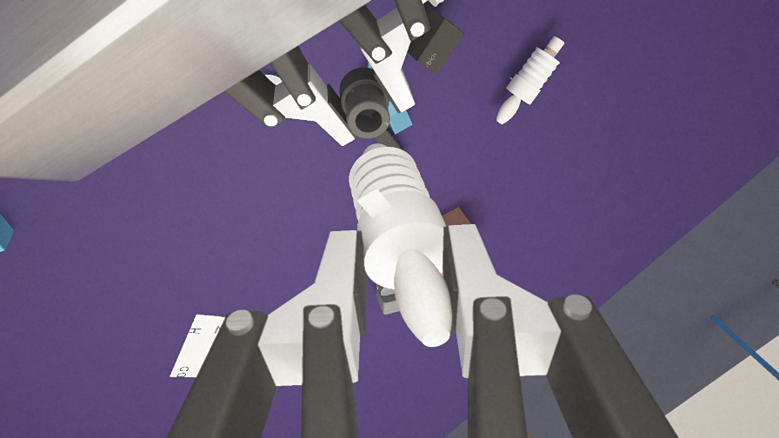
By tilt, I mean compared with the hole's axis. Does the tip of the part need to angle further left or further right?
Further right
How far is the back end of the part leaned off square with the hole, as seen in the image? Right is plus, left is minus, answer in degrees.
4°
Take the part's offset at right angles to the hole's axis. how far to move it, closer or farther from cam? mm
farther, 4 mm
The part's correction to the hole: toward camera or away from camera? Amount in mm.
Away from camera, 4 mm.
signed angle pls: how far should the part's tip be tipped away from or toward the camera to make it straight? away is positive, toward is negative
-4°
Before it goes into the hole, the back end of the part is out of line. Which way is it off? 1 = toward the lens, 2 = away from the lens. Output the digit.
1
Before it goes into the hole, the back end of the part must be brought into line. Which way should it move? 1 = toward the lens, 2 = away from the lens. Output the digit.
2
